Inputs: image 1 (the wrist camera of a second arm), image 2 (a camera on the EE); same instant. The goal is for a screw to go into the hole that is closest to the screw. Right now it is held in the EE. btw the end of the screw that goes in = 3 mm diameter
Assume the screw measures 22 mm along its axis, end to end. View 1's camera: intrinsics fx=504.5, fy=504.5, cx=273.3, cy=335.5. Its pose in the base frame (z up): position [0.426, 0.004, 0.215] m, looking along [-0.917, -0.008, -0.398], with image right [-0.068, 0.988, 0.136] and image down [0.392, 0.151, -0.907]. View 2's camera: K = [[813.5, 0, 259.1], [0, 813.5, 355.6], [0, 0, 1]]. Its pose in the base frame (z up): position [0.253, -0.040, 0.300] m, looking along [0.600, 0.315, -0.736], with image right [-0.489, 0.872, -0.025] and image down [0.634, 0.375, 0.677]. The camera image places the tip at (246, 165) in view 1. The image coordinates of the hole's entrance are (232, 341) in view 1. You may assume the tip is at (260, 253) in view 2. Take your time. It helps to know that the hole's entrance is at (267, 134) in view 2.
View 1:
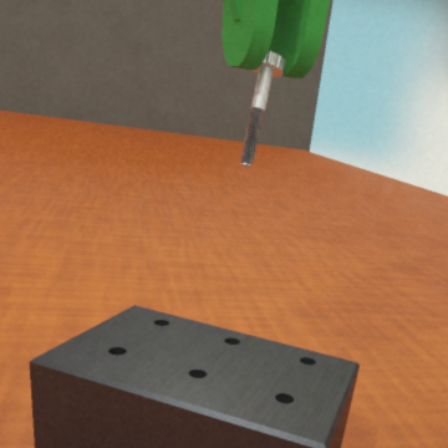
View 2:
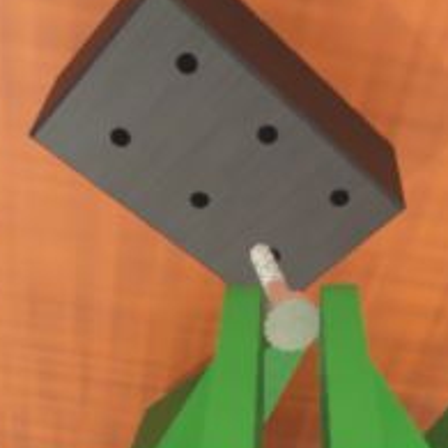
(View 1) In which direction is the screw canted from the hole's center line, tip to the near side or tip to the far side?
Near side
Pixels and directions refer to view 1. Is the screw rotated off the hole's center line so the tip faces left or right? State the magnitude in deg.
Left, 6°
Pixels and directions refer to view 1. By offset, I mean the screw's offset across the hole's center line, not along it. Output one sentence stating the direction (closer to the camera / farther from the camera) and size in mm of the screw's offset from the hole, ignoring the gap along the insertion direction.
The screw is 2.0 mm farther from the camera.
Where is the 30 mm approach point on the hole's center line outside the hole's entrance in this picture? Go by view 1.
(246, 217)
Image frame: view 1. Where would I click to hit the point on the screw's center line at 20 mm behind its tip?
(266, 69)
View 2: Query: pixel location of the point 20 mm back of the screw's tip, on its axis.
(289, 317)
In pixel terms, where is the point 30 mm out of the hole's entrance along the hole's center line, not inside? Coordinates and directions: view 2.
(264, 226)
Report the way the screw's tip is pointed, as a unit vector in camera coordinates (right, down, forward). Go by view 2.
[-0.18, -0.50, 0.85]
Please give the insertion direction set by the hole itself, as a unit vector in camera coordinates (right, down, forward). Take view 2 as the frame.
[0.02, -0.68, 0.74]
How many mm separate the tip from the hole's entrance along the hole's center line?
40.4 mm
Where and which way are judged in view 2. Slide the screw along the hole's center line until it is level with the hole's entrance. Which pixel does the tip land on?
(265, 122)
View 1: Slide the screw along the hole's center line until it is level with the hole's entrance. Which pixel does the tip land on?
(227, 337)
